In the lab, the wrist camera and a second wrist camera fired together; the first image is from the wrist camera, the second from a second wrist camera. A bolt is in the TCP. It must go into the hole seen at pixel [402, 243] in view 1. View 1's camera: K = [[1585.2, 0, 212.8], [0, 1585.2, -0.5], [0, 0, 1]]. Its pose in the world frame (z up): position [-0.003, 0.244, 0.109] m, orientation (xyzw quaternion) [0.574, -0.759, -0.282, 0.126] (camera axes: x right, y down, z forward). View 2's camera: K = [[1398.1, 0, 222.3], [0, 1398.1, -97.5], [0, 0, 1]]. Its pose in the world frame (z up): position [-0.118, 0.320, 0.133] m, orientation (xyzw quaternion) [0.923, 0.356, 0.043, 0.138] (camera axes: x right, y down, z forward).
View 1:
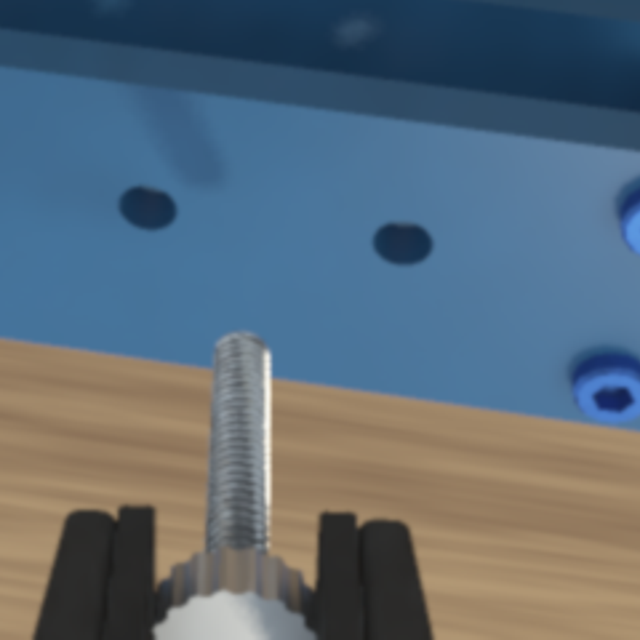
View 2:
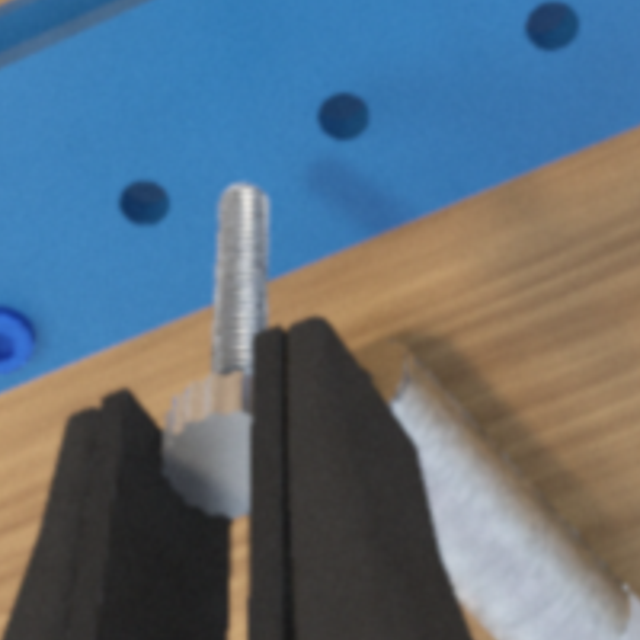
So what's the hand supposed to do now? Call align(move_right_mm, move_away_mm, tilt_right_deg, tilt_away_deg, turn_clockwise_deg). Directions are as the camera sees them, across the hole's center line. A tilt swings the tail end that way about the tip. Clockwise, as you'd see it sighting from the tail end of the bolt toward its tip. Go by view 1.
align(10.9, -1.5, -5, 9, 0)
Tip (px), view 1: [241, 351]
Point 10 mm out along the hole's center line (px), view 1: [397, 342]
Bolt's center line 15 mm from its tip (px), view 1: [237, 506]
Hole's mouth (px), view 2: [144, 203]
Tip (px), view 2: [244, 201]
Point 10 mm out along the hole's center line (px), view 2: [135, 262]
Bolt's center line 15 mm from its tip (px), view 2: [240, 337]
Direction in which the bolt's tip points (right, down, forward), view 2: [0.03, -0.45, 0.89]
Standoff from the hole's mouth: 11.3 mm
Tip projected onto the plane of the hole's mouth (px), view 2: [244, 138]
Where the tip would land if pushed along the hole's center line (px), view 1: [258, 241]
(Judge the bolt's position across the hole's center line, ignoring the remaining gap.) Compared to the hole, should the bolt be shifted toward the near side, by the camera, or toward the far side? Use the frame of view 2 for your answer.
Toward the far side, 7.1 mm.
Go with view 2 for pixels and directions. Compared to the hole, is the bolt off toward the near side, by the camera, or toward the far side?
Toward the near side, 7.1 mm.
